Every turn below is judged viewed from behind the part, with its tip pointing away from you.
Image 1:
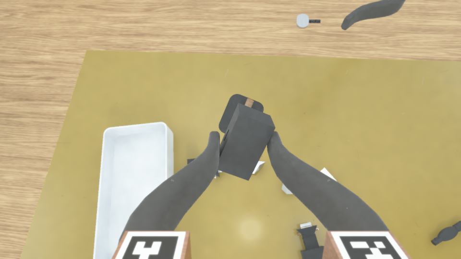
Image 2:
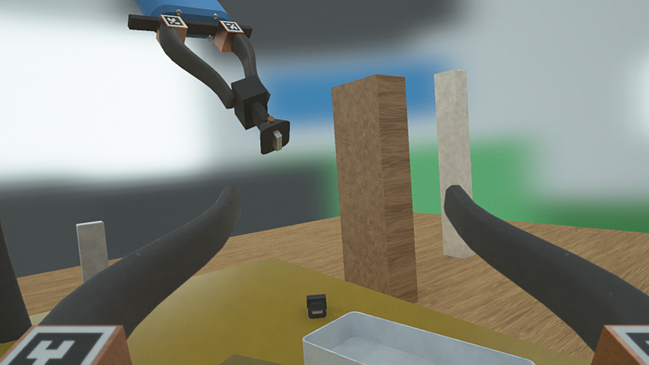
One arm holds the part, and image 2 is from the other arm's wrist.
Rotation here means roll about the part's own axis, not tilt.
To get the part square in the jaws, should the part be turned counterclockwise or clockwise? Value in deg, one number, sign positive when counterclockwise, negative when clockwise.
+22
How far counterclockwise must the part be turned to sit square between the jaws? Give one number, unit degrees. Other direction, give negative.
+22
